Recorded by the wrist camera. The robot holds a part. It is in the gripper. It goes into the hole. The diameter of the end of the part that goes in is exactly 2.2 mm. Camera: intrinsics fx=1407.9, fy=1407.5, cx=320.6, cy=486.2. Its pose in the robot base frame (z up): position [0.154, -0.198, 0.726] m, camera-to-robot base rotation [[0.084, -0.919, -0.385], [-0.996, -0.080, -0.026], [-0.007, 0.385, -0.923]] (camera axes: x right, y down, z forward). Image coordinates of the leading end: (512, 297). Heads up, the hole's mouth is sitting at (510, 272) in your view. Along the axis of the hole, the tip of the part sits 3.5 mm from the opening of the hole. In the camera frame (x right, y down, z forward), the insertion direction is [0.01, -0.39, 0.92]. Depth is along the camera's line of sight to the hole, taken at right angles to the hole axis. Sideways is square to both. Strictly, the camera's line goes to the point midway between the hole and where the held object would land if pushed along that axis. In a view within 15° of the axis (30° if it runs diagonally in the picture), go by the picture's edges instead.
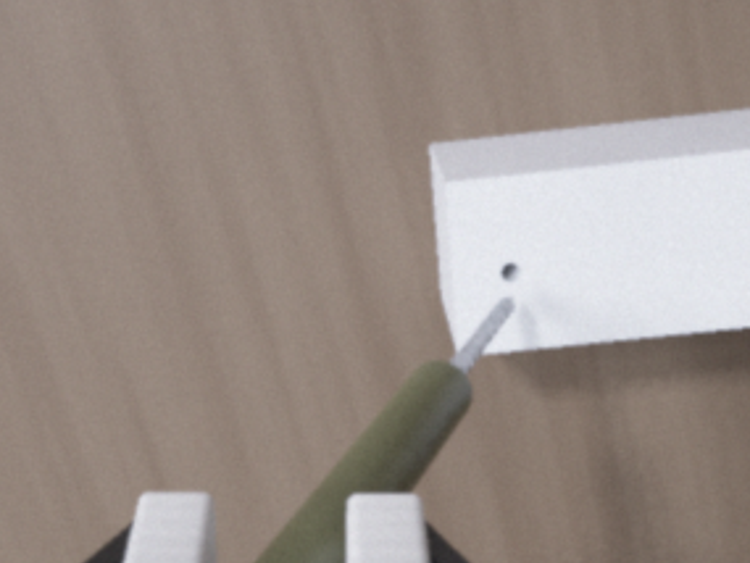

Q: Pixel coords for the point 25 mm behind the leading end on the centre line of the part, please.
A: (459, 367)
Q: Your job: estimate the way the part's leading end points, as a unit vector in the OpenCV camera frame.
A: [0.34, -0.41, 0.85]
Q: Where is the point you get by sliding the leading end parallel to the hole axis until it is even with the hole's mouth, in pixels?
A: (509, 290)
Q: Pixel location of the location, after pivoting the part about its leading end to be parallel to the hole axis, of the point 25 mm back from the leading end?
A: (540, 360)
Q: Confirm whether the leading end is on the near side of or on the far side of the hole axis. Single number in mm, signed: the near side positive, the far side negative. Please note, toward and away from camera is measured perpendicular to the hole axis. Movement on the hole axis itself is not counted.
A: -2
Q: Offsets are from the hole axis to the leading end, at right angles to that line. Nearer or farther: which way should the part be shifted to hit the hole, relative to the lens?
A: Nearer
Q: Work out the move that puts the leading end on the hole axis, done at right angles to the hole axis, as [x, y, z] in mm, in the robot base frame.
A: [2.2, 0.1, 0.0]
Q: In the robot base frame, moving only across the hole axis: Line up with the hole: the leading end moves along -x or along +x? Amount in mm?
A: +x, 2 mm
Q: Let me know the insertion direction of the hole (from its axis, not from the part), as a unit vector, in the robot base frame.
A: [0.00, 0.00, -1.00]
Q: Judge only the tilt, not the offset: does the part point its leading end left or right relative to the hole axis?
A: right
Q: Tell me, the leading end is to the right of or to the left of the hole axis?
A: left
